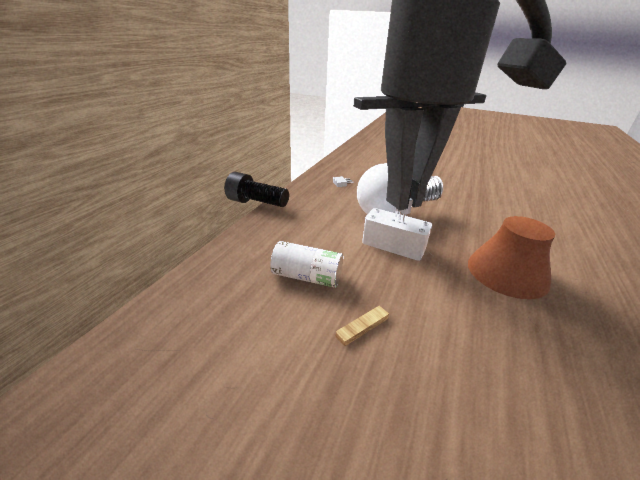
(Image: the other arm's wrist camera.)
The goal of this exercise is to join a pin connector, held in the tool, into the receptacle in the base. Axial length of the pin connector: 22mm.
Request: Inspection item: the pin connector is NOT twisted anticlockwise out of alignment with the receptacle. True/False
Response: True
